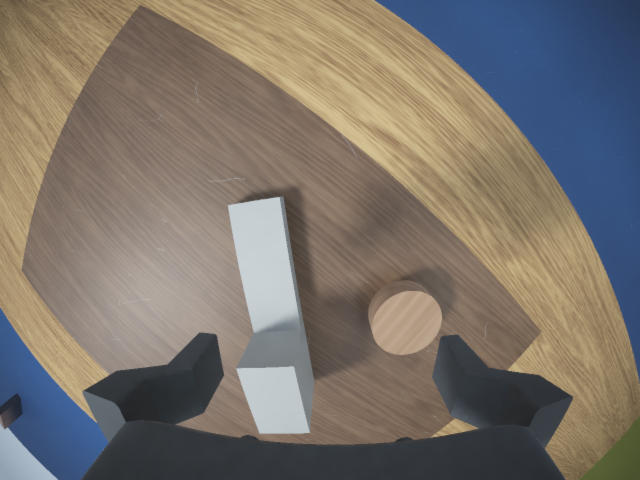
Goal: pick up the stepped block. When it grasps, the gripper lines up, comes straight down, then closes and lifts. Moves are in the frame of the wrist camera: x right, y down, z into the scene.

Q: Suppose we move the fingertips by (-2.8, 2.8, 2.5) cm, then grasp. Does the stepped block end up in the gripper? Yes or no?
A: No

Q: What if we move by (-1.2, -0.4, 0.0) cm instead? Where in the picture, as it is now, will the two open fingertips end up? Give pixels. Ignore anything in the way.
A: (195, 345) and (411, 352)

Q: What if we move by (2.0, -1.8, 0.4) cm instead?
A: (263, 317) and (474, 313)
